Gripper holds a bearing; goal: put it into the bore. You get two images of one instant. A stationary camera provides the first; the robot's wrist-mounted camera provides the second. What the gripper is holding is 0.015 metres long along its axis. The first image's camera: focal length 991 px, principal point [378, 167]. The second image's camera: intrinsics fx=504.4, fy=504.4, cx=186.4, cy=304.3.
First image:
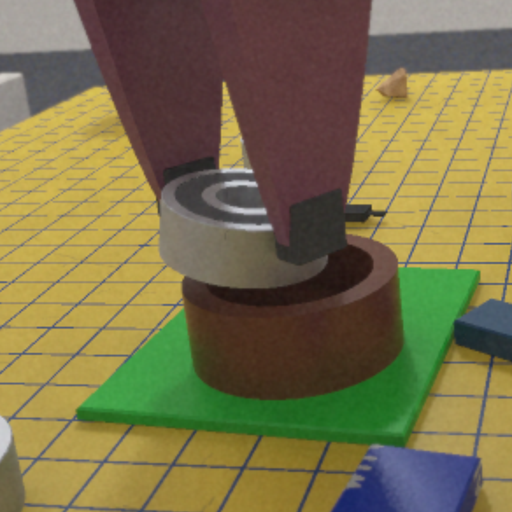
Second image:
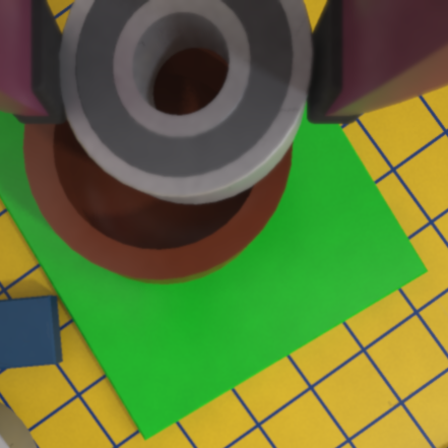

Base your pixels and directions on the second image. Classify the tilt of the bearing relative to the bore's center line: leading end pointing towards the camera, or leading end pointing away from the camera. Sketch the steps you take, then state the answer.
If it were straight, the bearing would be seen about 23° from end-on
It's seen about 18° from end-on
Its rear end leans 23 - 18 = 5° towards the camera, so its leading end points away from the camera
Answer: Away
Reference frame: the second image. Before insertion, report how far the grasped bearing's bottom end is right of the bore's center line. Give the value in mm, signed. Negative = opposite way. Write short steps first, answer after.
Leading end at [193, 91], bore at [157, 144]
Gap along the axis ≈ 6.6 mm
Pushed straight in, it lands at [193, 104]
Its miss has a component of 39.5 px right
Scale that way ≈ 4.71 px/mm
Offset = 39.5 / 4.71 = 8.4 mm
Answer: 8.4
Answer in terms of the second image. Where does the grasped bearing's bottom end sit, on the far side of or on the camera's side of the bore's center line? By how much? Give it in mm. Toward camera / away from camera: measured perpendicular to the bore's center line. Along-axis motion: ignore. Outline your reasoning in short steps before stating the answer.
The second image: leading end at [193, 91], bore at [157, 144]
The first image: leading end at [244, 251], bore at [290, 270]
Let g be the gap along the axis, d the offset away from the second image's camera, and s the offset to the right in the second image
s ≈ 8.4 mm
In the second image it looks 8.4 mm out along the axis: 0.31 g + 0.94 d - 0.11 s = 8.4
In the first image it looks 6.6 mm out along the axis: 0.93 g - 0.24 d + 0.28 s = 6.6
Solving: g = 6.6 mm, d = 7.8 mm
Answer: Far side, 7.8 mm
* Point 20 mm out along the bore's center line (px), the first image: [281, 199]
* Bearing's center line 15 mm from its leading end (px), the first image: [248, 198]
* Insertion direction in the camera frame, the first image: [0.08, 0.95, 0.29]
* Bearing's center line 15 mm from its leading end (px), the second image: [180, 65]
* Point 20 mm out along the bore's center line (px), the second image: [149, 107]
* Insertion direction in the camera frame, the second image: [0.01, 0.00, 1.00]
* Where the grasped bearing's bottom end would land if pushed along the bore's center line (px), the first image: [247, 274]
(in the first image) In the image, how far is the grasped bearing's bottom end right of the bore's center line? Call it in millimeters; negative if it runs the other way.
-11.3
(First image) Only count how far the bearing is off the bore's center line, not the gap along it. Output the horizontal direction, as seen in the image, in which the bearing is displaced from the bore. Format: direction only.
left
